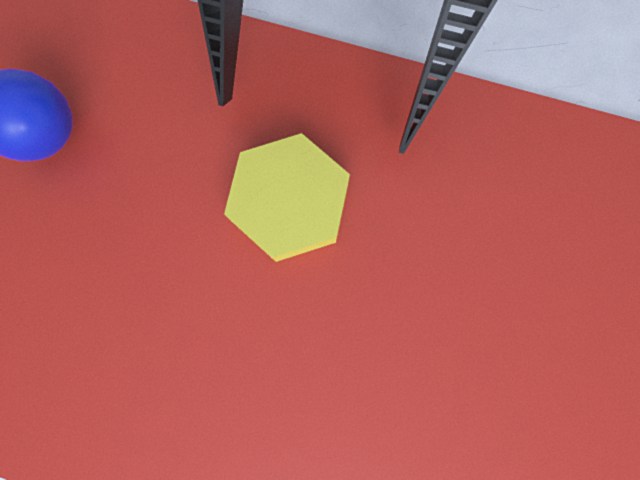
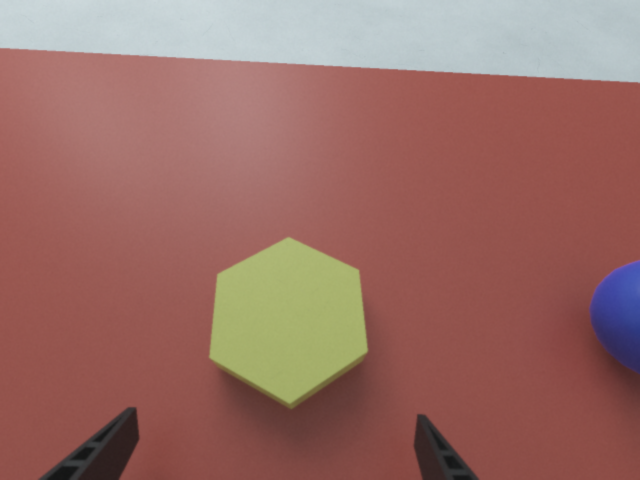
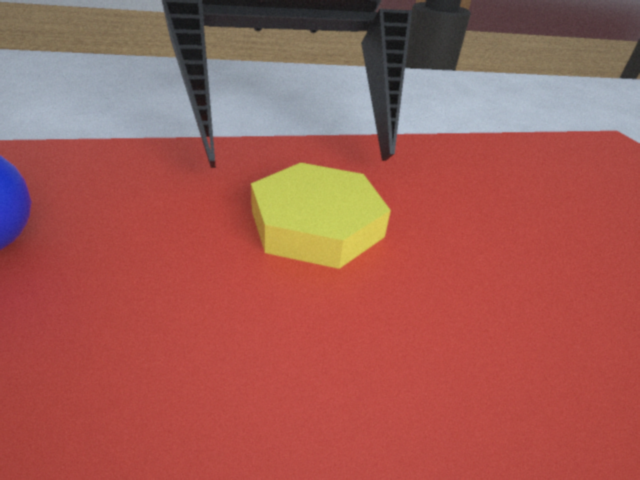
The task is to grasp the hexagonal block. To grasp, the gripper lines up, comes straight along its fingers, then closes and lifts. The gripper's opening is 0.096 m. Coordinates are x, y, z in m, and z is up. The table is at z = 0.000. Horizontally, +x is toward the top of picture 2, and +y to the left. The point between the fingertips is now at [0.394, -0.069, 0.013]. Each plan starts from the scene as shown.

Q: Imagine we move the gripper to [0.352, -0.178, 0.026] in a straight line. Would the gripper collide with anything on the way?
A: No

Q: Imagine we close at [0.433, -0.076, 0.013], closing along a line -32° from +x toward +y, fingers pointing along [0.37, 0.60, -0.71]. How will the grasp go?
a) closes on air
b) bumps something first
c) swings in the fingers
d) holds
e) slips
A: d

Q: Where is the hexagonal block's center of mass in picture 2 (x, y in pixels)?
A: [289, 317]

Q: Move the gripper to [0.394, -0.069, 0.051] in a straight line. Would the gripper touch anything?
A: No

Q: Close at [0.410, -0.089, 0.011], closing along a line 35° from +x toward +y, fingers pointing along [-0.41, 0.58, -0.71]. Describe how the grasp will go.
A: A finger hits the hexagonal block on the way in.

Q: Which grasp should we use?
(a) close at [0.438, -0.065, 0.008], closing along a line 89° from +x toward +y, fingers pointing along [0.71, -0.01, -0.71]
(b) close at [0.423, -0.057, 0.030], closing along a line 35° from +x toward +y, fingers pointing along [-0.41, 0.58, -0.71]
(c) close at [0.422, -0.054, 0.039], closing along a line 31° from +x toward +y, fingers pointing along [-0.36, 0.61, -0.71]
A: (a)

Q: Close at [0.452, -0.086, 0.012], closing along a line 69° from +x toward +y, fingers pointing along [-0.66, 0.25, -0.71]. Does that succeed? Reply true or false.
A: false

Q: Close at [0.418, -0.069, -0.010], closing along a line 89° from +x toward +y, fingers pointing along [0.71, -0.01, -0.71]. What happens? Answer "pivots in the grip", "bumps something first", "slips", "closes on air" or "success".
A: bumps something first

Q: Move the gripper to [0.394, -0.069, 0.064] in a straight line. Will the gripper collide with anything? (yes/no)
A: no

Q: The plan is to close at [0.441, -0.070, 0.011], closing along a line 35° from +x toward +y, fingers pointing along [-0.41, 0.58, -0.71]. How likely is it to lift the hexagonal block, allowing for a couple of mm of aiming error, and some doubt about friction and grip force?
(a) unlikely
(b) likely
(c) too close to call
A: b

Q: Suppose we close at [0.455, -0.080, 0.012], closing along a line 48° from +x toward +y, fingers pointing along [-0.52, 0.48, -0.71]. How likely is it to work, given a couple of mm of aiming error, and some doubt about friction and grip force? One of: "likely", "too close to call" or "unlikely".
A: too close to call
